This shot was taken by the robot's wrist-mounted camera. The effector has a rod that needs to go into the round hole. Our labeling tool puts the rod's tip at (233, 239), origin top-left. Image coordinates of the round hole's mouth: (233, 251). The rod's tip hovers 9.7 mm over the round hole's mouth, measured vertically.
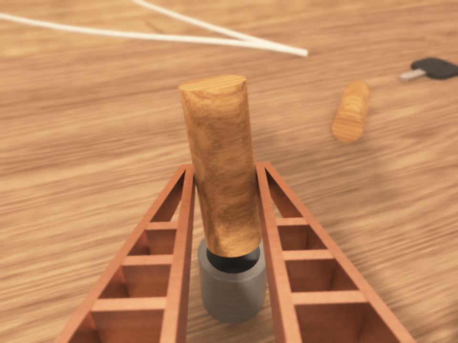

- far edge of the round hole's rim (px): (233, 230)
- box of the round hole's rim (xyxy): [206, 230, 260, 273]
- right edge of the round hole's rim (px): (260, 251)
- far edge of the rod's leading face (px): (234, 224)
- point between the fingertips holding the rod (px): (225, 171)
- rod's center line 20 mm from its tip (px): (224, 173)
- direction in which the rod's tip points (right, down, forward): [0.12, 0.90, 0.41]
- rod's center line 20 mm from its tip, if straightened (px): (234, 184)

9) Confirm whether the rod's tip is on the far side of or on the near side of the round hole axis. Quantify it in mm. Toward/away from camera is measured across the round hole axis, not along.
3.9 mm to the near side

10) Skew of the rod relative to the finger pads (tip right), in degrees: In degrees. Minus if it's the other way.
5

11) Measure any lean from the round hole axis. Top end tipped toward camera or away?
away

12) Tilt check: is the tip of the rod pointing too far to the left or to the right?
right

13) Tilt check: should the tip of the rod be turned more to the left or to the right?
left
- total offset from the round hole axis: 3.9 mm
